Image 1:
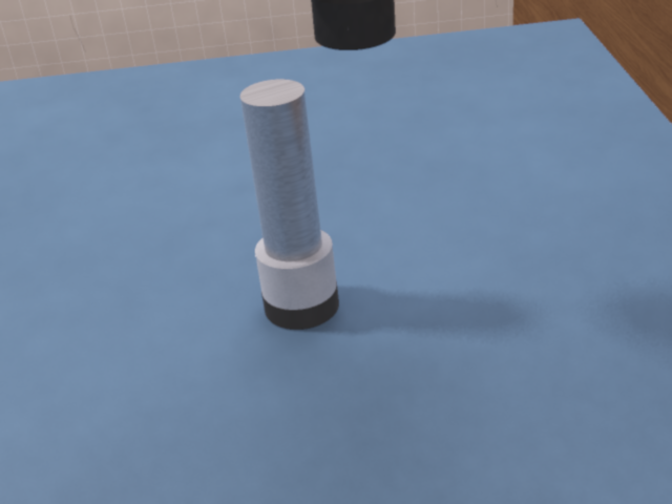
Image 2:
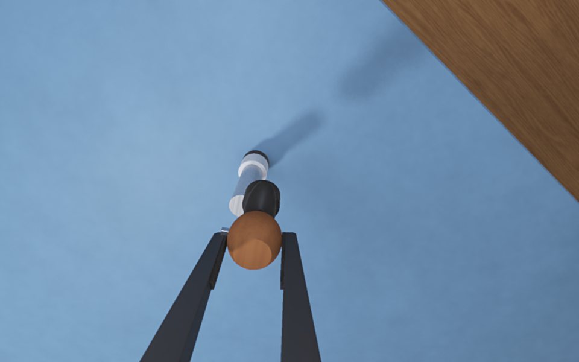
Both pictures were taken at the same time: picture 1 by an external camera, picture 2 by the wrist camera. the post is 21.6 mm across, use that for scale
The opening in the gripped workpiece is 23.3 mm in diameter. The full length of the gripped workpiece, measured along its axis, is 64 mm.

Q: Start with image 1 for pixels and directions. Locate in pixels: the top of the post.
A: (272,92)
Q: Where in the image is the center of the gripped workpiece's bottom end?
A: (355,35)
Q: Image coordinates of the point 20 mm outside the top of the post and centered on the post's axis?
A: (264,34)
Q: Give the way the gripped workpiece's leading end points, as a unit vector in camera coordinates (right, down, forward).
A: [0.07, 0.82, 0.56]
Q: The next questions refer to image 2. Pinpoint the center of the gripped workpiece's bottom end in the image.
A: (262,195)
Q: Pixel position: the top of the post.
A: (242,206)
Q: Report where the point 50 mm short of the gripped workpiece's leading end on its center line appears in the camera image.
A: (255,238)
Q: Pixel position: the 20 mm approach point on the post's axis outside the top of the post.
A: (237,220)
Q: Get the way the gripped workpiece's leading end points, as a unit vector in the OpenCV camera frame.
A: [0.00, -0.47, 0.88]
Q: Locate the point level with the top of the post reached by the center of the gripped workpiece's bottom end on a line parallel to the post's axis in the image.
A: (265,184)
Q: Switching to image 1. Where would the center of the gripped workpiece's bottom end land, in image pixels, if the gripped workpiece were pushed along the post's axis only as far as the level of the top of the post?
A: (359,86)
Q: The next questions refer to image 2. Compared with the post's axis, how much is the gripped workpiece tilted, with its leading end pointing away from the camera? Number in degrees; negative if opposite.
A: 0
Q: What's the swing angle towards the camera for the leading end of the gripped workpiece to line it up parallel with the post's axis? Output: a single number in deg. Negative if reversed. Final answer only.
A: 0
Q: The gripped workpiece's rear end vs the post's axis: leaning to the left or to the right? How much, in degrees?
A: Right, 1°
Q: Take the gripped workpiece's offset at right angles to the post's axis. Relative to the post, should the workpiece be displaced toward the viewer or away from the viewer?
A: Away from the viewer
